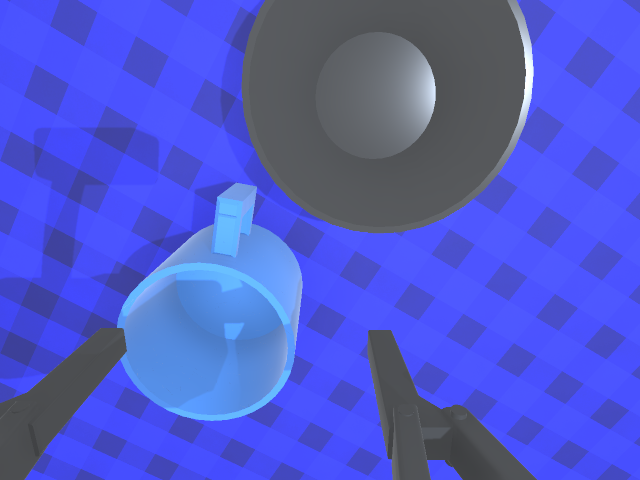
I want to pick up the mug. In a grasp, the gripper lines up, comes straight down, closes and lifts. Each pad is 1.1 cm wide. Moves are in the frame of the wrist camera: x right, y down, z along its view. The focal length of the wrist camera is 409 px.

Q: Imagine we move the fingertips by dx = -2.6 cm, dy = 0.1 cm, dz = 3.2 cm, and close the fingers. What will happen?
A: It's held firmly, and lifts cleanly.

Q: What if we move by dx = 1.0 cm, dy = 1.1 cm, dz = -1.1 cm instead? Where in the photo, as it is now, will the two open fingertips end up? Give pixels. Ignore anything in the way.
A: (137, 376) and (397, 378)

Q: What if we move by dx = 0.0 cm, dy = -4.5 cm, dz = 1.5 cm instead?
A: (141, 231) and (363, 232)

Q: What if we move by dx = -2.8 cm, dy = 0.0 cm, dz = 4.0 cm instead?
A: (108, 320) and (304, 322)

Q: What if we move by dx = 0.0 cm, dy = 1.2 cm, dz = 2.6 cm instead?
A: (150, 351) and (361, 353)
